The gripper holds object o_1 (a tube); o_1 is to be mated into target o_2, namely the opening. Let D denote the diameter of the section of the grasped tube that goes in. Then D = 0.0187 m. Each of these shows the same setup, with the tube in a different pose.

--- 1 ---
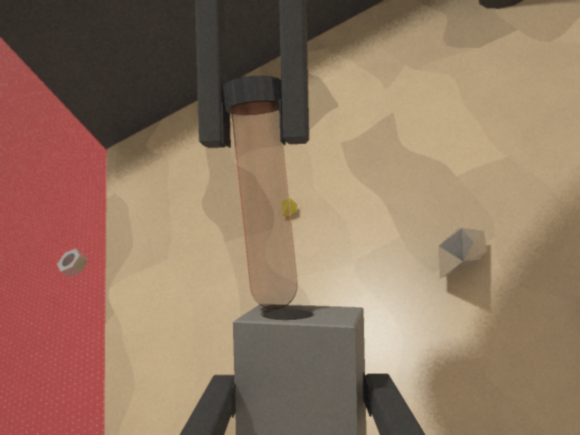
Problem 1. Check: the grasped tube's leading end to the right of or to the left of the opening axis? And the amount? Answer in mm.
Left, 5 mm

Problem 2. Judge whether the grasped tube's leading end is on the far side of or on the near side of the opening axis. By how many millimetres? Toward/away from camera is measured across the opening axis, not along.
Far side, 5 mm

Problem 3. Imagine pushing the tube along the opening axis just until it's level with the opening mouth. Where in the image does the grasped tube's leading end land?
[276, 310]

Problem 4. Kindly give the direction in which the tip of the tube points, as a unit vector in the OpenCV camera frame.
[0.10, 0.99, 0.01]

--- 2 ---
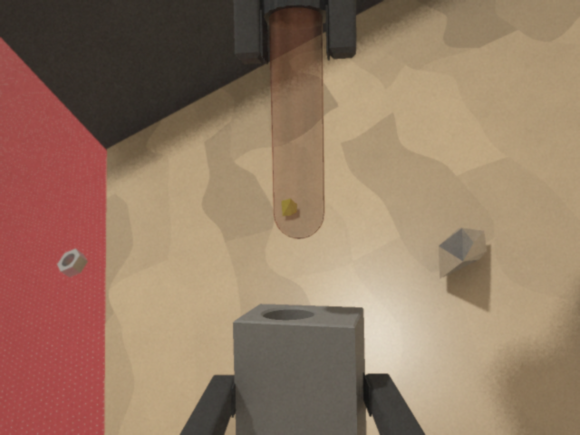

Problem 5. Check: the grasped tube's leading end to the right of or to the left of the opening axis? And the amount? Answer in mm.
Right, 5 mm

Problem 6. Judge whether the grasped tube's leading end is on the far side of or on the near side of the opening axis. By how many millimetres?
Near side, 5 mm

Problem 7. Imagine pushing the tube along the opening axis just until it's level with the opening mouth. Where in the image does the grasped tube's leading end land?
[301, 315]

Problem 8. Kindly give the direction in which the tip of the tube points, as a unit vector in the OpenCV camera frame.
[0.02, 1.00, 0.07]

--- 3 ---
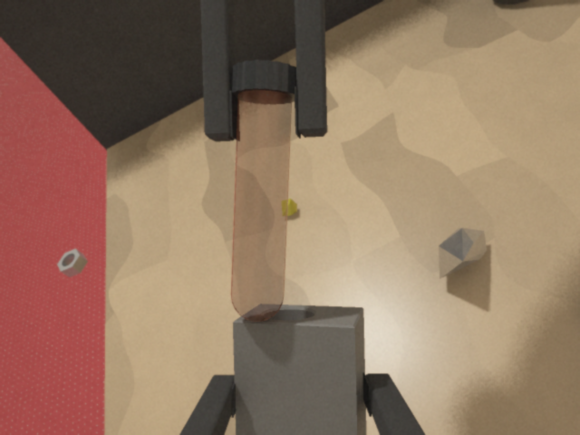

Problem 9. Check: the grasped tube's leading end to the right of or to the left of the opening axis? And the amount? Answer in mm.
Left, 12 mm

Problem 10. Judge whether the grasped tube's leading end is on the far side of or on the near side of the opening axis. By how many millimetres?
Near side, 10 mm

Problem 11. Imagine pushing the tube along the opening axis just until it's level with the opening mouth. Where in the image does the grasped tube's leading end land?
[256, 321]

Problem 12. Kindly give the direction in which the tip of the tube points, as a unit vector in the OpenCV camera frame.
[-0.04, 1.00, 0.03]

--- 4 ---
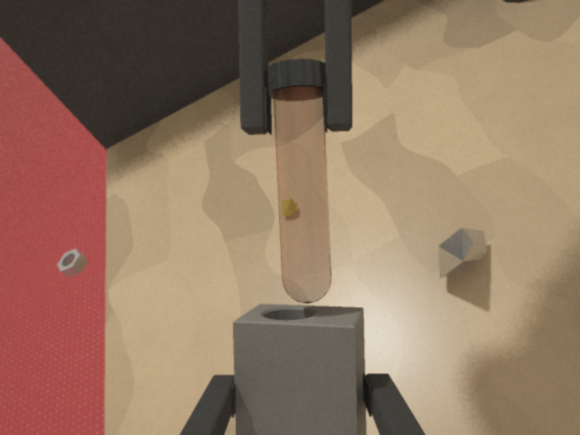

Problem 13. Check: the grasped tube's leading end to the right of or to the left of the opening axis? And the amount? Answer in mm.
Right, 7 mm

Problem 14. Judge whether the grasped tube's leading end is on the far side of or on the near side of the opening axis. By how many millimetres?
Near side, 1 mm

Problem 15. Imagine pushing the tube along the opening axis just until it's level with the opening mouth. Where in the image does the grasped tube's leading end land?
[308, 312]

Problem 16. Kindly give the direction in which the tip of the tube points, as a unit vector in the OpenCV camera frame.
[0.05, 1.00, 0.02]
